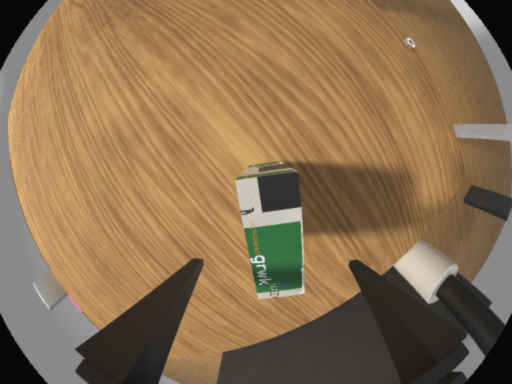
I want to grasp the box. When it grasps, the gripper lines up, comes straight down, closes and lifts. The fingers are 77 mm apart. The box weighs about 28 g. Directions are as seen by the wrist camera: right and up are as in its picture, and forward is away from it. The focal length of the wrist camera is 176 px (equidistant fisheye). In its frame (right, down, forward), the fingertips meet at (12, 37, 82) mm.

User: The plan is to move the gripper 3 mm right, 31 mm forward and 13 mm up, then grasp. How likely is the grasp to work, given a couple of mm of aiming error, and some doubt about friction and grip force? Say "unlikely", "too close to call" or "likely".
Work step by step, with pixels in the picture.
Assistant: Open fingertips: (220, 225) and (333, 228)
Their height above the table: 37 mm
Way in: clear.
The fingers overlap it by 41 mm from their tips.
Width at the pads: 25 mm
Once gripped, the pads press on it head-on.
Weight: about 28 g
Center of mass: (271, 215), 10 mm horizontally from the middle of where it's gripped
The pads can hold that.
Answer: likely

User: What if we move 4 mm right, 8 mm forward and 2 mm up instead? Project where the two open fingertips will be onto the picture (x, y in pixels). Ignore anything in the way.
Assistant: (214, 254) and (348, 254)

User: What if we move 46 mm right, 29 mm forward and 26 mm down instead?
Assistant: (282, 280) and (374, 271)

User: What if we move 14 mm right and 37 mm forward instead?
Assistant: (237, 242) and (341, 243)

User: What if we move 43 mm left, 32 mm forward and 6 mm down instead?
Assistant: (162, 248) and (266, 258)

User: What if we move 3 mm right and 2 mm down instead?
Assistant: (210, 265) and (353, 265)

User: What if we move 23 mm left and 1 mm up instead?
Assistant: (164, 256) and (309, 266)

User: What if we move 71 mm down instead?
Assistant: (216, 350) and (327, 349)

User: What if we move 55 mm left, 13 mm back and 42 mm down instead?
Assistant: (125, 315) and (245, 345)
